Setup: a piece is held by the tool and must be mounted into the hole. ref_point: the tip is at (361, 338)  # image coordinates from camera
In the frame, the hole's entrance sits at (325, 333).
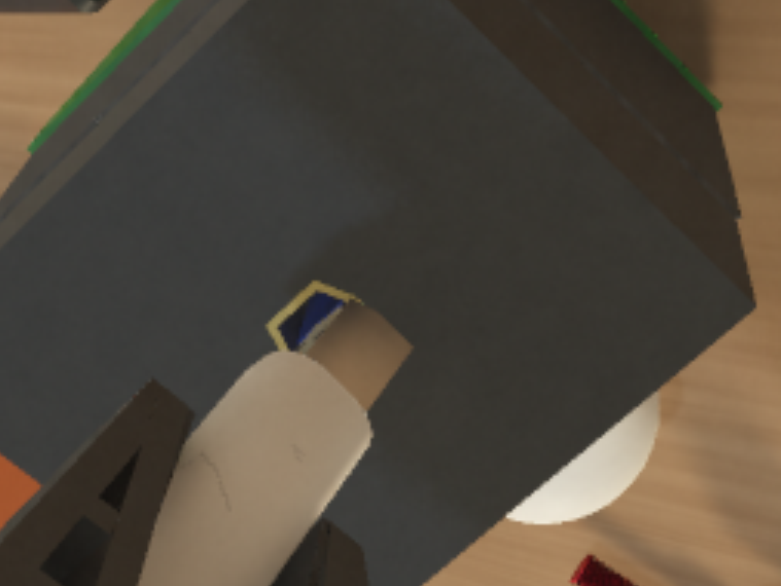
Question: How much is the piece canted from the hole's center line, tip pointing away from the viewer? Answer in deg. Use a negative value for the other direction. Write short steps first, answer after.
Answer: Tip at (361, 338)
30 mm back along its center line: (210, 532)
If it were straight, that would be at (325, 506)
The difference has a component of 62.2 px away from the viewer
At about 10.4 px/mm, that's 62.2 / 10.4 = 6.0 mm
Its back end leans asin(6.0 / 30) = 12° that way, so its tip points toward the viewer
Final answer: -12
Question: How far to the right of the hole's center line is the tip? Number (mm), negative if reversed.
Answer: 3.5
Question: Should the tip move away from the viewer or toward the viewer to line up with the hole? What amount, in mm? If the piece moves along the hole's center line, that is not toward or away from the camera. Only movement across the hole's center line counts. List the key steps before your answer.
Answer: Tip at (361, 338), hole at (325, 333)
Gap along the axis ≈ 10.2 mm
Pushed straight in, it lands at (371, 292)
Its miss has a component of 50.3 px toward the viewer
Scale that way ≈ 8.89 px/mm
Offset = 50.3 / 8.89 = 5.7 mm
Final answer: Away, 5.7 mm
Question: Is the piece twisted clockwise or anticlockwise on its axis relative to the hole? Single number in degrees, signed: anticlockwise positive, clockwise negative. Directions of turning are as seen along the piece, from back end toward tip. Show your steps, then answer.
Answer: Across its tip, its midline runs from (334, 310) to (388, 365)
Matched to the hole, that would run from (334, 310) to (388, 365)
So it's rolled about 0°
Final answer: 0
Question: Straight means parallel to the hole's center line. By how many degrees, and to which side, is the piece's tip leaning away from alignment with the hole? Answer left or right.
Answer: 16 degrees, right
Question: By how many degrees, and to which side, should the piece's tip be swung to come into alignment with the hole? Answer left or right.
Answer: 16 degrees, left
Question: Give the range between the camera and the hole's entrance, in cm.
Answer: 18.1 cm
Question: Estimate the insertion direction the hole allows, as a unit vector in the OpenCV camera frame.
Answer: [-0.05, -0.47, 0.88]
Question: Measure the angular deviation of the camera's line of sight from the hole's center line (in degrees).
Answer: 27°
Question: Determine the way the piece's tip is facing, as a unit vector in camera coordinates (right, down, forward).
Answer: [0.28, -0.55, 0.79]
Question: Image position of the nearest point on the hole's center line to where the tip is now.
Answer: (313, 380)
